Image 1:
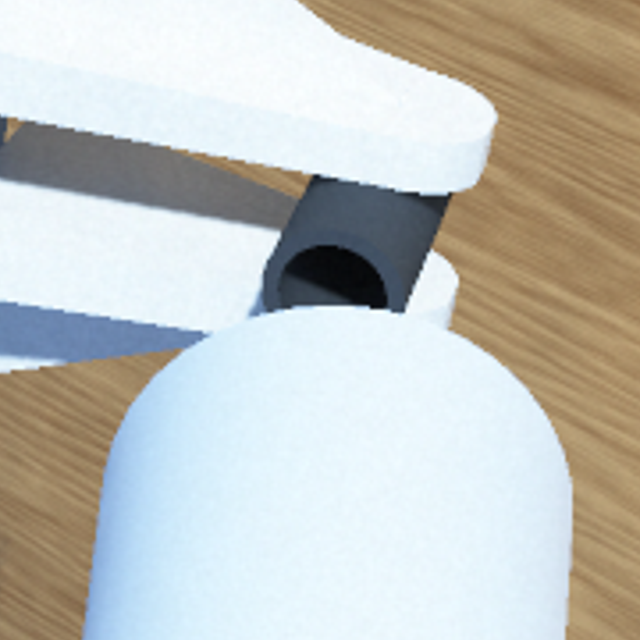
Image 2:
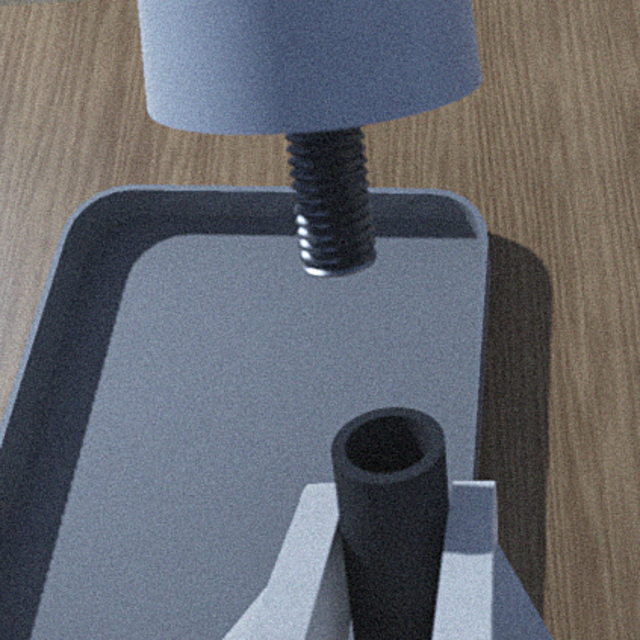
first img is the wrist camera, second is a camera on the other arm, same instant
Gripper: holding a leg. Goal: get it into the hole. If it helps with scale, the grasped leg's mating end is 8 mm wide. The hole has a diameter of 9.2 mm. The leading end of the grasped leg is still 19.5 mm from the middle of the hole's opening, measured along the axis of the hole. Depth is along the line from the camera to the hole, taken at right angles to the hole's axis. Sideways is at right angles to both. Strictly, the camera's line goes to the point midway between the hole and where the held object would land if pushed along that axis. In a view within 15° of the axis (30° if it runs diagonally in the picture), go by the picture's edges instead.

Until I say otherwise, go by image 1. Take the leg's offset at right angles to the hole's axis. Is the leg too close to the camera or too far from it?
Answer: Too close
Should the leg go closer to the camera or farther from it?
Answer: Farther
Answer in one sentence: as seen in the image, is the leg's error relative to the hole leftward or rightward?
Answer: Its error is rightward.
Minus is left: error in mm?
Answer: 4.2 mm
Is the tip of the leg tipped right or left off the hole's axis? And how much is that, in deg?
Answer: 8° left
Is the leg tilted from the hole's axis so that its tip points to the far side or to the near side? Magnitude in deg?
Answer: 4° to the far side
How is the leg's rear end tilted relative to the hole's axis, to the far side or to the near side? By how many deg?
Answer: 4° to the near side
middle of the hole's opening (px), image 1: [332, 294]
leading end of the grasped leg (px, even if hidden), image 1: [351, 382]
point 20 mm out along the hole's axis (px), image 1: [276, 415]
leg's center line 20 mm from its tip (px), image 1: [337, 524]
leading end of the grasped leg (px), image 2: [339, 263]
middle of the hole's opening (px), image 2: [388, 443]
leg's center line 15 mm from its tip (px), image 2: [323, 124]
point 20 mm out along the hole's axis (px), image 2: [373, 285]
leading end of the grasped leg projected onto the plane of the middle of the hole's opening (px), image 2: [355, 413]
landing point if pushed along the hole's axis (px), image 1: [400, 266]
